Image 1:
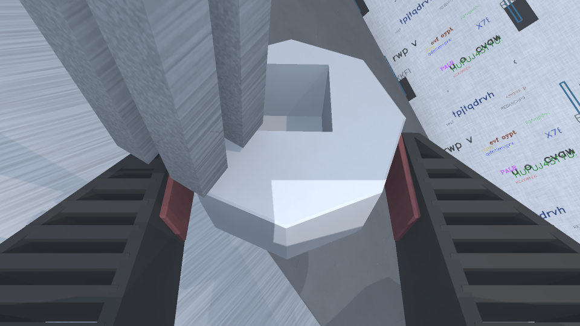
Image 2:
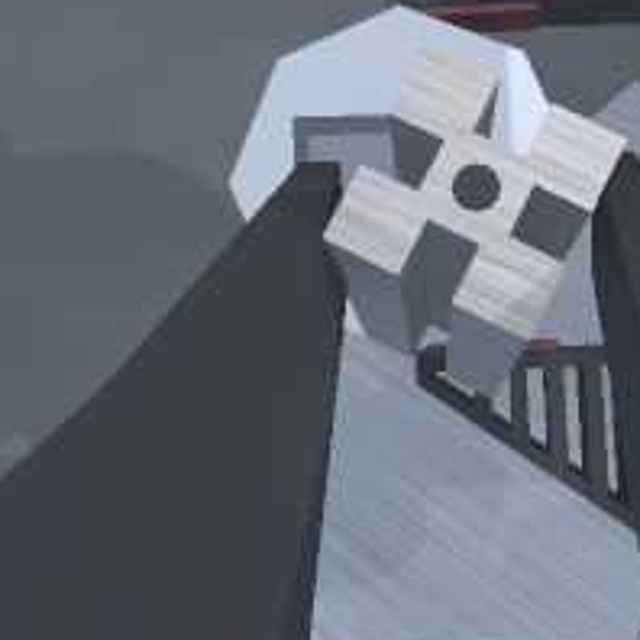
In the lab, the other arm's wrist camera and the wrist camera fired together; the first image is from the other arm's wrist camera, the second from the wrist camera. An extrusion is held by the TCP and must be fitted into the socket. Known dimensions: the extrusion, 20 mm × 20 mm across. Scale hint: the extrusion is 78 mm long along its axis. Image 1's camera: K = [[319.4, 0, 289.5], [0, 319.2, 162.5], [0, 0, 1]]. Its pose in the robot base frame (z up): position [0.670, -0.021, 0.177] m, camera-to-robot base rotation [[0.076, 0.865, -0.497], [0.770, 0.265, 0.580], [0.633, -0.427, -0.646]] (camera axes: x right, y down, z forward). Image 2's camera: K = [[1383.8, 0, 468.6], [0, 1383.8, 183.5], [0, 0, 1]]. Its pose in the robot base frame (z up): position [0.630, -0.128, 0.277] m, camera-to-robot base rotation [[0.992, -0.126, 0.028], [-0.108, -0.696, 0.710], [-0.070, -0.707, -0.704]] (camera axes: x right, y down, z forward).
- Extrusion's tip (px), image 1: (193, 133)
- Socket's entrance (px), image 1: (285, 95)
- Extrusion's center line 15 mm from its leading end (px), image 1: (179, 80)
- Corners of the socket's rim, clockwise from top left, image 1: (245, 63), (328, 64), (332, 131), (236, 130)
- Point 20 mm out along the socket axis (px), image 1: (284, 15)
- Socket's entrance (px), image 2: (364, 184)
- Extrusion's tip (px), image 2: (460, 304)
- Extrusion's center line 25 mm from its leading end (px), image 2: (463, 278)
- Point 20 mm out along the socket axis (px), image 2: (352, 168)
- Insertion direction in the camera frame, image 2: [0.00, 0.10, 0.99]
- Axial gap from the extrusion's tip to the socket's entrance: 3 mm
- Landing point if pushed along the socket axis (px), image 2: (460, 304)
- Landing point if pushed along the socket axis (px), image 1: (197, 142)
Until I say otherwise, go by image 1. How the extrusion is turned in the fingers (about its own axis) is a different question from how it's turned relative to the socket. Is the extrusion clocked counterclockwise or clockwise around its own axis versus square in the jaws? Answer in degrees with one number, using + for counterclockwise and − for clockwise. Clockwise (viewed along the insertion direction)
-28
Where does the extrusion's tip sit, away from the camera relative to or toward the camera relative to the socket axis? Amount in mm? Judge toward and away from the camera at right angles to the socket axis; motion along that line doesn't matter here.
9 mm toward
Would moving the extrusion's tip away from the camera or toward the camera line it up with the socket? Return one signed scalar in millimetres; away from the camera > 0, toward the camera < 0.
9
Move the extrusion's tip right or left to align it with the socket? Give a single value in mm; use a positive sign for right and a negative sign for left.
21
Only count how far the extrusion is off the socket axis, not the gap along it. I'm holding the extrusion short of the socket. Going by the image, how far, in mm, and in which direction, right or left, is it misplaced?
21 mm, left
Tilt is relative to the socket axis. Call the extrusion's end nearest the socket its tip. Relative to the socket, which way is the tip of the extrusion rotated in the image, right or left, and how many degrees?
Left, 6 degrees
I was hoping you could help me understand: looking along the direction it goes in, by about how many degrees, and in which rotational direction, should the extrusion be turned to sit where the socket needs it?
28° counterclockwise
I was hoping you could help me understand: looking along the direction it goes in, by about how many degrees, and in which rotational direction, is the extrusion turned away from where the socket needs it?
28° clockwise
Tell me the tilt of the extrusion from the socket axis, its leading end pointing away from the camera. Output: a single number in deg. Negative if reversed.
3
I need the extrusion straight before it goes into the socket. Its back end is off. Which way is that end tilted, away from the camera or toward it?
Toward the camera.
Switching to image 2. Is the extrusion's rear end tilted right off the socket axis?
Yes
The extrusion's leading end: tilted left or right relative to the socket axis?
Left
